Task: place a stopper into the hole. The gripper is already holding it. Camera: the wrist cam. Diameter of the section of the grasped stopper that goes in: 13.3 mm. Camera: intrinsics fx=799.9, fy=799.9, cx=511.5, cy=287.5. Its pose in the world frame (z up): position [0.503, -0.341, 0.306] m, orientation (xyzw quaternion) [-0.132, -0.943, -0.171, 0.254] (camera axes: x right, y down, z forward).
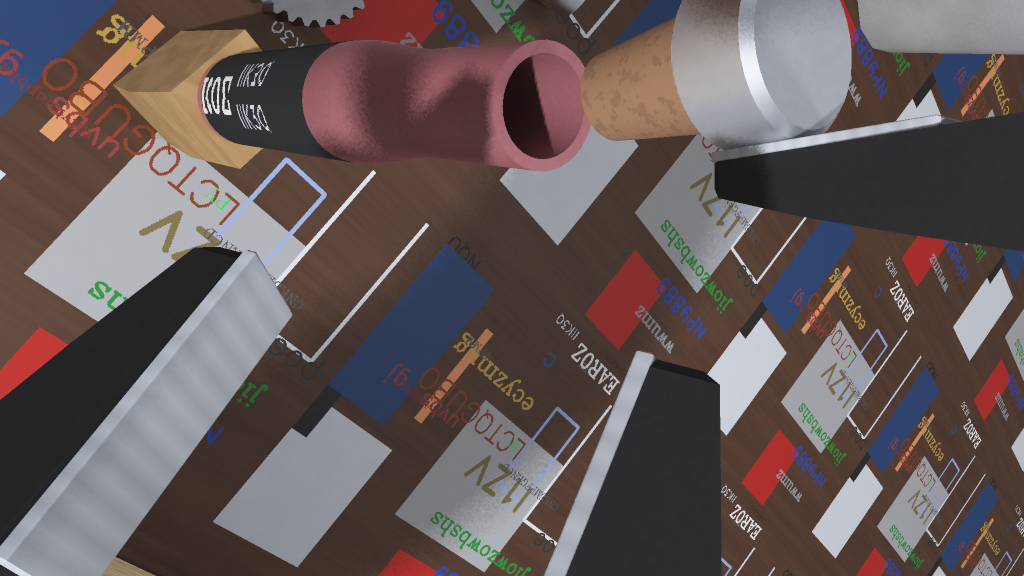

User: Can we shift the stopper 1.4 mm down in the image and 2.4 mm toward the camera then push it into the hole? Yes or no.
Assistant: No. Tilt the stopper's tail end 11 degrees down in the image and 2 degrees toward the camera, pivoting on its leading end. Then make that move, and push it straight in.
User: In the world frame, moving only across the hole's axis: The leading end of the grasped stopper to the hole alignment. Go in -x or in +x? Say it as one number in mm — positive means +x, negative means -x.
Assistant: 2.7
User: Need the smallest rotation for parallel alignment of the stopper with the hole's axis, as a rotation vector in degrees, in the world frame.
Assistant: [-10, 5, -1]
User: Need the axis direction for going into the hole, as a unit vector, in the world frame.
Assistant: [0.08, 0.04, -1.00]
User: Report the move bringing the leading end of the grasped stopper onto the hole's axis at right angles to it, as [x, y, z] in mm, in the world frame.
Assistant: [2.7, 0.8, 0.3]
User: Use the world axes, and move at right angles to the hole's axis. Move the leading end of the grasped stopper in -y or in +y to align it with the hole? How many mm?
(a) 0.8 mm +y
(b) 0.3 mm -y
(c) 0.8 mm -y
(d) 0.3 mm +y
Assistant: a
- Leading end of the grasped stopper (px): (613, 96)
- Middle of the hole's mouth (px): (545, 106)
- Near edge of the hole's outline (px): (502, 106)
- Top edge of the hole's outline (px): (546, 52)
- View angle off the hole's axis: 38 degrees
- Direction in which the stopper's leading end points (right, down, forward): [-0.60, 0.00, 0.80]
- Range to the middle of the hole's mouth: 11.0 cm
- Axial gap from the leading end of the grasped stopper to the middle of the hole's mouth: 10.7 mm
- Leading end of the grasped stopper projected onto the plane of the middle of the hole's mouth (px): (559, 96)
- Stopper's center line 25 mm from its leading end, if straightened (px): (784, 97)
